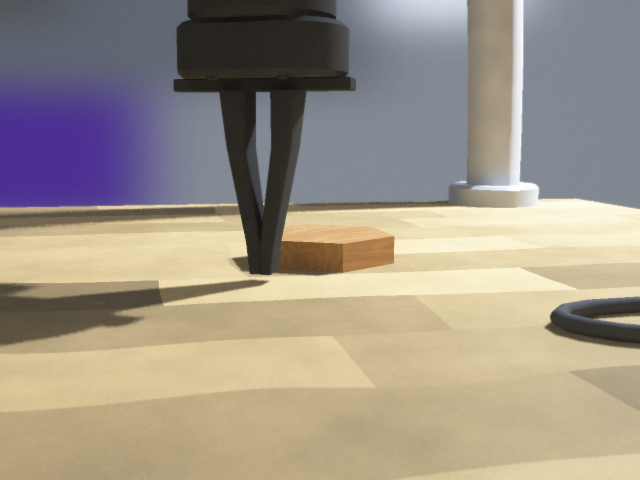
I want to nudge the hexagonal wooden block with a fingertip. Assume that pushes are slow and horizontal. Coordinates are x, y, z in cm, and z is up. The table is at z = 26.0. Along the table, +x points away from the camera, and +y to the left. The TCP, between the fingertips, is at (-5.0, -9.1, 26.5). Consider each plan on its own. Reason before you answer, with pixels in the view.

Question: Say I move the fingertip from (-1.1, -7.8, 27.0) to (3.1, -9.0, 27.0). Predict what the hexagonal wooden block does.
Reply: Center of mass: (323, 246)
Path: (245, 248) to (272, 237)
Looking along the push, its line passes 3.4 cm left of the center of mass.
Pushing on the left turns it clockwise.
Answer: It slides, and turns clockwise by about 20° (seen from above).

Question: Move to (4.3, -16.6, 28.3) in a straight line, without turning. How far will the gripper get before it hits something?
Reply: Path of the gripper's tip: (264, 272) to (398, 215)
Height above the table: 0.5 cm to 2.3 cm
After 3.0 cm, a finger hits the hexagonal wooden block at (309, 242).
Answer: About 3.0 cm

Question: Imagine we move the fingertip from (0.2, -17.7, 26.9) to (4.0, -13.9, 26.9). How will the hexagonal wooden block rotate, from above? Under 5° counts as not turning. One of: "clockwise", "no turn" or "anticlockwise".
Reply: Center of mass: (323, 246)
Path: (423, 248) to (354, 238)
Looking along the push, its line passes 3.2 cm right of the center of mass.
Pushing on the right turns it counterclockwise.
Answer: anticlockwise

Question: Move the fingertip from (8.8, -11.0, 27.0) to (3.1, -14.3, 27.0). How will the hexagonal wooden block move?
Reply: Center of mass: (323, 246)
Path: (308, 226) to (360, 238)
Looking along the push, its line passes 2.8 cm left of the center of mass.
Pushing on the left turns it clockwise.
Answer: It slides, and turns clockwise by about 20° (seen from above).

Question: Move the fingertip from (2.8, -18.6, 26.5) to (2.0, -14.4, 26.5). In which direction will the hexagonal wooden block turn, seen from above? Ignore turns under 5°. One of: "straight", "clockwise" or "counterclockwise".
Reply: Center of mass: (323, 246)
Path: (432, 246) to (364, 248)
Looking along the push, its line passes 0.2 cm right of the center of mass.
That leaves almost no lever to turn it.
Answer: straight
